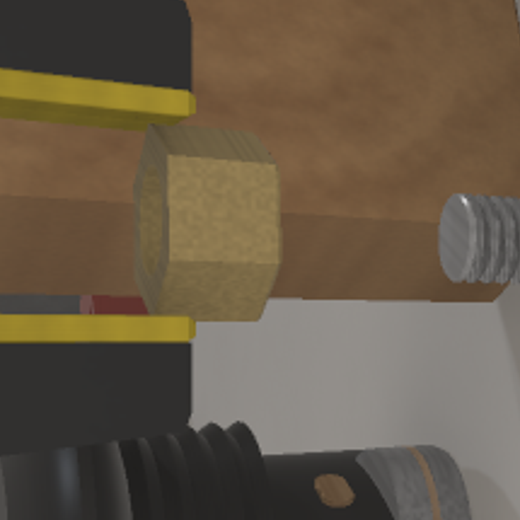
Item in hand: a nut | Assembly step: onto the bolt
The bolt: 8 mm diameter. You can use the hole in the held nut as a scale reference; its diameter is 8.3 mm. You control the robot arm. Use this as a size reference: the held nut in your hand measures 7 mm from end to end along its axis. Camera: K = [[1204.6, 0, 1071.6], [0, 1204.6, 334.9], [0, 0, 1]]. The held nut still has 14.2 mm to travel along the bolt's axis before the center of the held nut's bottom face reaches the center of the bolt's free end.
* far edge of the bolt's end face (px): (437, 236)
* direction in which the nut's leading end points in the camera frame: [0.69, 0.00, 0.73]

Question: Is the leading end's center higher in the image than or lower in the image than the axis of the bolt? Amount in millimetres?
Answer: 0.0 mm
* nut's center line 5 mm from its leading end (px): (180, 222)
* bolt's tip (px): (453, 237)
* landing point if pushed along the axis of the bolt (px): (453, 237)
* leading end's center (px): (259, 226)
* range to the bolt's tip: 11.7 cm
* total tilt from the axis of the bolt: 0°
